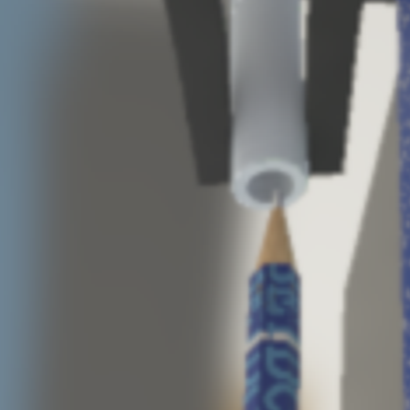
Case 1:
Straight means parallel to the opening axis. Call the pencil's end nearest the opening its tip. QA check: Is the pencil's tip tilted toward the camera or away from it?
The tip is tilted 3° away from the camera.
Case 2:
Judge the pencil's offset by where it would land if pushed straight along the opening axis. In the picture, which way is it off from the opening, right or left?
right
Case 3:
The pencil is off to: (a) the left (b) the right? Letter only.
b
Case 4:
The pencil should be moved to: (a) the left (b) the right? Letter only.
a
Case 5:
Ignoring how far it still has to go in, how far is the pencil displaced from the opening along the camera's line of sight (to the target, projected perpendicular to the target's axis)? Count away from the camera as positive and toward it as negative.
-11 mm
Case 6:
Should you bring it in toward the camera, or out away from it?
Out away from it
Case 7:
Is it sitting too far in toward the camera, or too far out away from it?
Too far in toward the camera
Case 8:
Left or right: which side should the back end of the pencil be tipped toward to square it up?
Right
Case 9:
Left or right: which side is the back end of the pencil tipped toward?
Left
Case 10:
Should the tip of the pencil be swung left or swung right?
It should be swung left.
